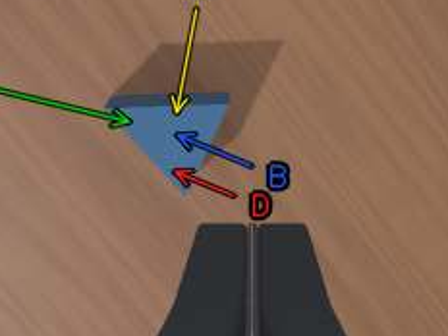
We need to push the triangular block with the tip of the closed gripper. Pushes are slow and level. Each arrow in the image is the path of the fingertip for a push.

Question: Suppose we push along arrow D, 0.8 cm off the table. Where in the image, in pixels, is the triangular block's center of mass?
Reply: (175, 130)

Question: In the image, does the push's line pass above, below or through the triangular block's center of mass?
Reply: Below it

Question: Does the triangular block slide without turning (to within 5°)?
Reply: No
